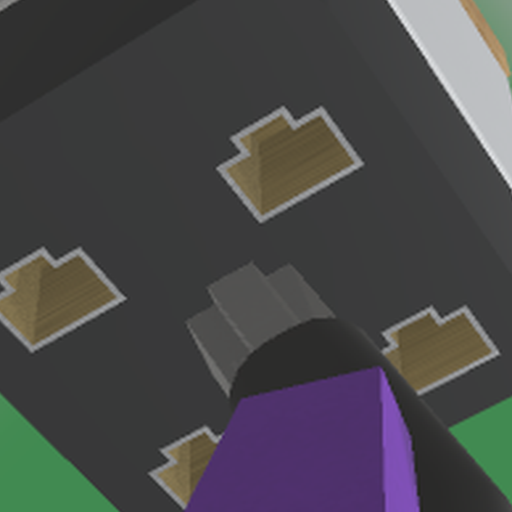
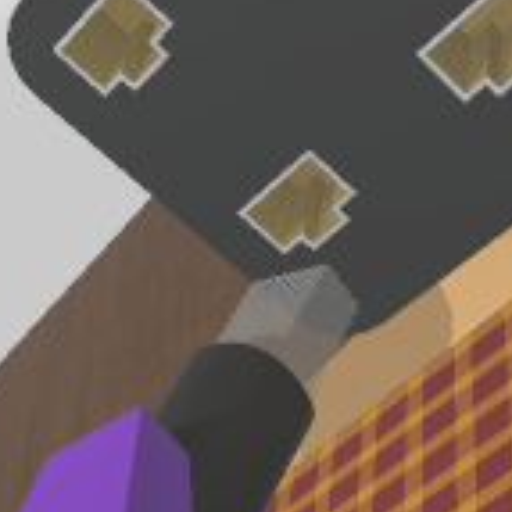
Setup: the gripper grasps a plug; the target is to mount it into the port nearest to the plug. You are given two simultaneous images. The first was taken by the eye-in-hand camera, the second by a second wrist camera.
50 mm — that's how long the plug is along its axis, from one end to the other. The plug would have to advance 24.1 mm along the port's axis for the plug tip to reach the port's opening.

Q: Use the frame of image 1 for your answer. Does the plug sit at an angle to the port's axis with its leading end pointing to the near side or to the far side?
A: far side
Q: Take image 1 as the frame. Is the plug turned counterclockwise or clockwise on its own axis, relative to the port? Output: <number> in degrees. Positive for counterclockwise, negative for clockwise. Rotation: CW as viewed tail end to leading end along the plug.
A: -13
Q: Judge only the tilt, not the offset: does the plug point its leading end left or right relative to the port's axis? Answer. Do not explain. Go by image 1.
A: left
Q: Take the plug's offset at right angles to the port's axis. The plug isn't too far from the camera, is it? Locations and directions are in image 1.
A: Yes, it is.
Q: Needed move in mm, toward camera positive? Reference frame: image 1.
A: 1.8 mm
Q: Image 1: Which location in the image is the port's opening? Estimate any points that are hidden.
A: [290, 166]
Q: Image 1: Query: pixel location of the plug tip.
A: [250, 317]
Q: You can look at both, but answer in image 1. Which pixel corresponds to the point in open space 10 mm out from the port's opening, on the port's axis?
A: [293, 218]
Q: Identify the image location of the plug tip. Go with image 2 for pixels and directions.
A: [306, 292]
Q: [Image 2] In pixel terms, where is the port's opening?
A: [296, 203]
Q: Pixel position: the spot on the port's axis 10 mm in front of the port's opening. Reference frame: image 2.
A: [286, 245]
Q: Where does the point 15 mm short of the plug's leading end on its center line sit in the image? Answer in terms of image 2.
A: [251, 387]
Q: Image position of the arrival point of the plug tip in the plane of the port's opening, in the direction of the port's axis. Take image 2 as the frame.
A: [329, 184]
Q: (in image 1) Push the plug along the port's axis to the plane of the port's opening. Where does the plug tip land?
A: [245, 182]
